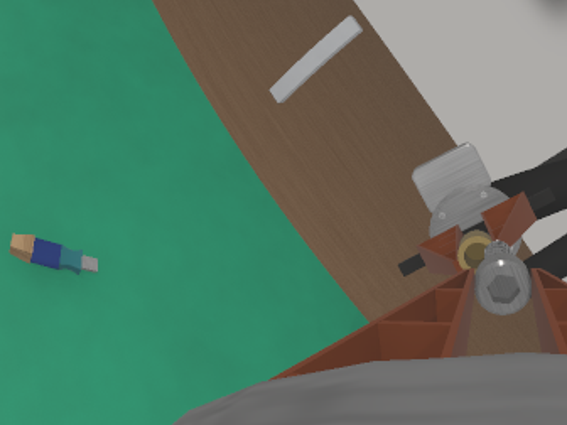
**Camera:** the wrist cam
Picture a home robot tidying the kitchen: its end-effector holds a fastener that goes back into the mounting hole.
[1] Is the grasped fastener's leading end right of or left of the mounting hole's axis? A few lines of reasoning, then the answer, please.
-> Leading end at (497, 253), mounting hole at (477, 255)
Gap along the axis ≈ 11.6 mm
Pushed straight in, it lands at (496, 249)
Its miss has a component of 18.6 px right
Scale that way ≈ 2.22 px/mm
Offset = 18.6 / 2.22 = 8.4 mm
Answer: right
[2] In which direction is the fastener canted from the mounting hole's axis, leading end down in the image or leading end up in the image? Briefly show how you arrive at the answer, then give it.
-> Leading end at (497, 253)
30 mm back along its center line: (501, 273)
If it were straight, that would be at (502, 266)
The difference has a component of 7.5 px down in the image
At about 2.75 px/mm, that's 7.5 / 2.75 = 2.7 mm
Its tail end leans asin(2.7 / 30) = 5° that way, so its leading end points up in the image
Answer: up
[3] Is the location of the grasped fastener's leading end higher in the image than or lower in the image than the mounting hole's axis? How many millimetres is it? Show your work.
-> Leading end at (497, 253), mounting hole at (477, 255)
Gap along the axis ≈ 11.6 mm
Pushed straight in, it lands at (496, 249)
Its miss has a component of 6.1 px up in the image
Scale that way ≈ 2.19 px/mm
Offset = 6.1 / 2.19 = 2.8 mm
Answer: higher, 2.8 mm
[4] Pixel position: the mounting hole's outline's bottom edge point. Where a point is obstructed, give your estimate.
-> (477, 269)
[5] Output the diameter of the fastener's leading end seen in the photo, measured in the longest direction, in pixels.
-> 27 px
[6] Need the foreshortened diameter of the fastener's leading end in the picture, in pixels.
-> 26 px
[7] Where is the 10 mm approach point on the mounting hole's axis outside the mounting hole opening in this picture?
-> (477, 259)
